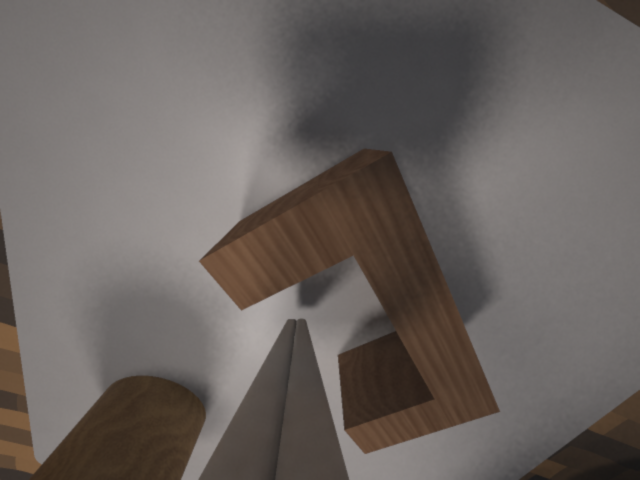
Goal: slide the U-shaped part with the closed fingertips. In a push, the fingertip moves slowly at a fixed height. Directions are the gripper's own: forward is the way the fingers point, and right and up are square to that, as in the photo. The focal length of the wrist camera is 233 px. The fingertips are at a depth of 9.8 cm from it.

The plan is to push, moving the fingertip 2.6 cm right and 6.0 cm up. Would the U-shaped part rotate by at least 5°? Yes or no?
Yes

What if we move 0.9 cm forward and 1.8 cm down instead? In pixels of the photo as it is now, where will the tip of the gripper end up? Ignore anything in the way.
[300, 343]

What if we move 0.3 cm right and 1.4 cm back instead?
[302, 356]

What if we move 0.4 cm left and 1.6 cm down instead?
[290, 355]
